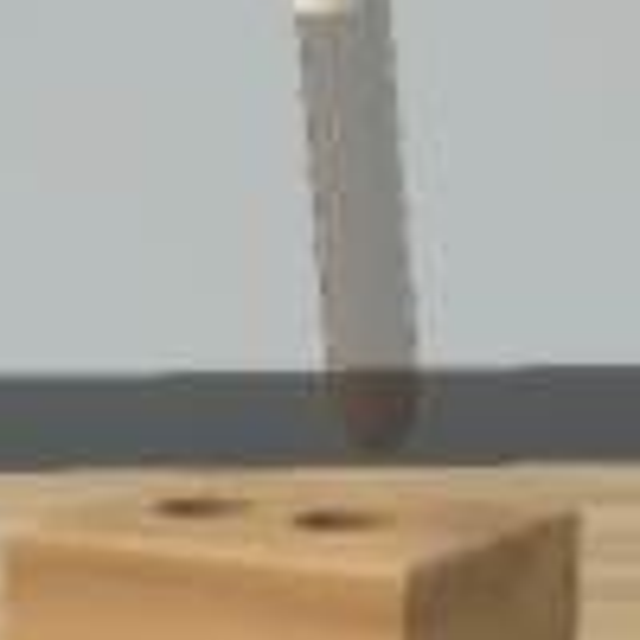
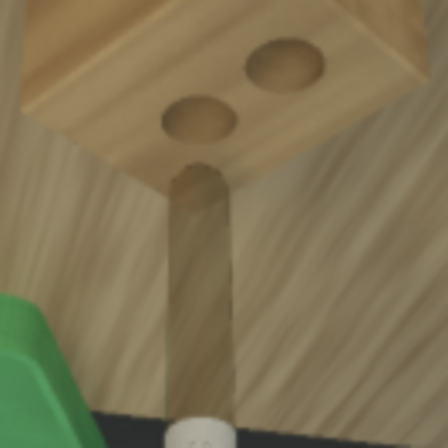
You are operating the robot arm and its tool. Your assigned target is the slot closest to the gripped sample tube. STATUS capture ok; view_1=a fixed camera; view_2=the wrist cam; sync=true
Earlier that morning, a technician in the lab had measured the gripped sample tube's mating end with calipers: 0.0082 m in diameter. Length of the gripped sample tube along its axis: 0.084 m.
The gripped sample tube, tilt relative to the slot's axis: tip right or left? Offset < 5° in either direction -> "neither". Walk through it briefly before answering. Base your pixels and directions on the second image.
Tip at [198, 172]
30 mm back along its center line: [200, 356]
If it were straight, that would be at [200, 369]
The difference has a component of 0.4 px left
At about 8.11 px/mm, that's 0.4 / 8.11 = 0.0 mm
Its tail end leans asin(0.0 / 30) = 0° that way
So: neither
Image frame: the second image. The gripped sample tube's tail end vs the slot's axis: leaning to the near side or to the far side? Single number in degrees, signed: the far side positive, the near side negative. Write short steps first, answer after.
Tip at [198, 172]
30 mm back along its center line: [200, 356]
If it were straight, that would be at [200, 369]
The difference has a component of 11.7 px to the near side
At about 3.9 px/mm, that's 11.7 / 3.9 = 3.0 mm
Its tail end leans asin(3.0 / 30) = 6° that way, so its tip points to the far side
So: -6
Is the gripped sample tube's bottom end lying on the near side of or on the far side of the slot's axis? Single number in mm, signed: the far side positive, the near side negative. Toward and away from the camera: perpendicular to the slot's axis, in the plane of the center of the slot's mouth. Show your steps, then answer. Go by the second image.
The second image: tip at [198, 172], slot at [199, 121]
The first image: tip at [379, 455], slot at [346, 521]
Let g be the gap along the axis, d the offset away from the second image's camera, and s the offset to the right in the second image
s ≈ -0.1 mm
In the second image it looks 6.6 mm out along the axis: 0.78 g + 0.63 d = 6.6
In the first image it looks 2.9 mm across the axis (right is positive): 0.95 d - 0.3 s = 2.9
Solving: g = 6.0 mm, d = 3.0 mm
So: +3.0
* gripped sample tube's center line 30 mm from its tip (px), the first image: [353, 131]
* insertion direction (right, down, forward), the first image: [0.04, 0.95, 0.30]
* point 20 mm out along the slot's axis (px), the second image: [200, 247]
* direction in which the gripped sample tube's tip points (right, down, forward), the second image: [0.00, -0.86, 0.51]
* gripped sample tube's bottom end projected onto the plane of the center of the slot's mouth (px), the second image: [198, 135]
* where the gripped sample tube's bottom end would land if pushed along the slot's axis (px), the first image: [378, 519]
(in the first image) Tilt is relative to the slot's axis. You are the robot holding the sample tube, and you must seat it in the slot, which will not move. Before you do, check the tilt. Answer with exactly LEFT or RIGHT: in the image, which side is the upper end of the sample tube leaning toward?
LEFT
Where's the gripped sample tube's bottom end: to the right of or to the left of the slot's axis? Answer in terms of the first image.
right
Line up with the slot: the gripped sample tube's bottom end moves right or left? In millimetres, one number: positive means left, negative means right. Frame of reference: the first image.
+2.9
